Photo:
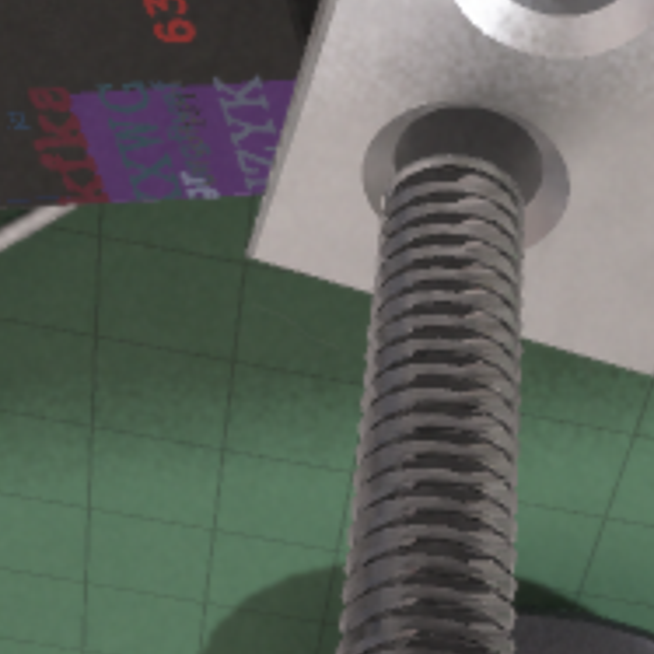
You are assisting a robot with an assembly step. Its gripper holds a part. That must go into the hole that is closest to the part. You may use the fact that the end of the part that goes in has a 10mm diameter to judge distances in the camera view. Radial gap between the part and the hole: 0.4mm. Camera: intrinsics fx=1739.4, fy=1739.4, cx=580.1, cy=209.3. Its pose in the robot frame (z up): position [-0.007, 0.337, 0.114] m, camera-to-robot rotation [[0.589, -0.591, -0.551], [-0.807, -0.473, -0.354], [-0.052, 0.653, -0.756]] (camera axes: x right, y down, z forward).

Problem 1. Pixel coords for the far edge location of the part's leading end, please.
(446, 246)

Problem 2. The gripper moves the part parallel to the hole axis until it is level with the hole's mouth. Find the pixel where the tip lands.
(458, 171)

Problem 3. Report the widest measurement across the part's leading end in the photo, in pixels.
138

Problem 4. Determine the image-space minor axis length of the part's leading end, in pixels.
94

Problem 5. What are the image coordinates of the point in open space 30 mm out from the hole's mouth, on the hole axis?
(413, 515)

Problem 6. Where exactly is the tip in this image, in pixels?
(453, 200)

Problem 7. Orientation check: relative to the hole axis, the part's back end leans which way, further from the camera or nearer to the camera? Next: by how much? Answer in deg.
5° further

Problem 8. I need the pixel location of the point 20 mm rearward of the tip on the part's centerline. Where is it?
(439, 436)

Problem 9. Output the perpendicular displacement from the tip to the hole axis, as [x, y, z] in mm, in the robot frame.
[-0.6, -1.0, 0.0]

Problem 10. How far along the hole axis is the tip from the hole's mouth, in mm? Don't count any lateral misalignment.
3.2 mm

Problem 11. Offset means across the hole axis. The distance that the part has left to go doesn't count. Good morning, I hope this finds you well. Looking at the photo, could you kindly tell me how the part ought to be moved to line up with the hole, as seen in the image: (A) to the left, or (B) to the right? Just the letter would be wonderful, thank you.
B

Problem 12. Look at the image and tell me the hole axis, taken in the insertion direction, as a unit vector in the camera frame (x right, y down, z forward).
[0.05, -0.65, 0.76]

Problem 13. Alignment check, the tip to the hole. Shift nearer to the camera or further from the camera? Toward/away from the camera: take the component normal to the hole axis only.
further

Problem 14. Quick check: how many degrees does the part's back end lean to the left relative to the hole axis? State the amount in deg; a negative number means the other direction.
-4

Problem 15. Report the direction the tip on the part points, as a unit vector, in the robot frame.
[0.05, 0.11, -0.99]

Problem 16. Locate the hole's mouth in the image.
(465, 183)

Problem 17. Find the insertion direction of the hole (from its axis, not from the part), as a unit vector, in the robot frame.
[0.00, 0.00, -1.00]

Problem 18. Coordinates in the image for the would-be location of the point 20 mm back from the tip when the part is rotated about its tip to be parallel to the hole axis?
(418, 414)

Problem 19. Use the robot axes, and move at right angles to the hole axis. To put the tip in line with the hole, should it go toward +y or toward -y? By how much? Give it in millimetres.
1.0 mm -y
